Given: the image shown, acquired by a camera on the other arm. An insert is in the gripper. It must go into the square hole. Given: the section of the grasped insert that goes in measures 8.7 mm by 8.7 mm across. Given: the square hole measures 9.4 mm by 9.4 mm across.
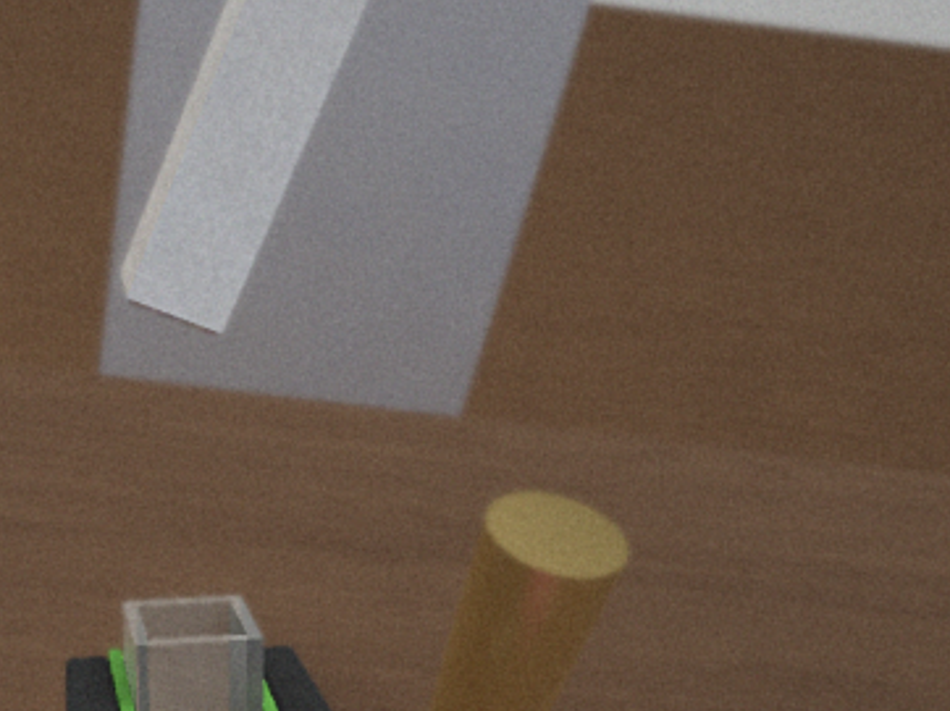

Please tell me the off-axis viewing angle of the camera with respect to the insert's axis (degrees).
77 deg
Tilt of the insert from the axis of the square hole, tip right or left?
Left
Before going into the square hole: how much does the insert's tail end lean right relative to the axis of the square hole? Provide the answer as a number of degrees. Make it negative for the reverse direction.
23
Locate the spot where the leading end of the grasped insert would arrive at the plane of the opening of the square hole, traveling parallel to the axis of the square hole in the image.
(171, 635)
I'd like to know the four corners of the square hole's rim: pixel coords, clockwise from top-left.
(137, 605), (229, 600), (247, 634), (148, 639)
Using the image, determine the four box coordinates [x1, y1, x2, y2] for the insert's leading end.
[123, 279, 213, 335]
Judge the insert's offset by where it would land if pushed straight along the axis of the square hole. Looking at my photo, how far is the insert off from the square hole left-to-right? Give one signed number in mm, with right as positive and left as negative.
-1.9 mm
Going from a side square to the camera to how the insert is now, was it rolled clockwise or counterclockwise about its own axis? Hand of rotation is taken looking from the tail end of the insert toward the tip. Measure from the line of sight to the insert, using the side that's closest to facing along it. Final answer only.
Counterclockwise
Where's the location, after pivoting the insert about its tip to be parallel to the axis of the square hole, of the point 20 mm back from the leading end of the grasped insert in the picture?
(165, 58)
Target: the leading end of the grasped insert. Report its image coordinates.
(167, 307)
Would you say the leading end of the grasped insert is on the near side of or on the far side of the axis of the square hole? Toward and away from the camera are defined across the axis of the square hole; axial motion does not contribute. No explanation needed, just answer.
Near side
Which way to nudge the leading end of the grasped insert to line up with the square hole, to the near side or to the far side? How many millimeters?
Far side, 4.3 mm
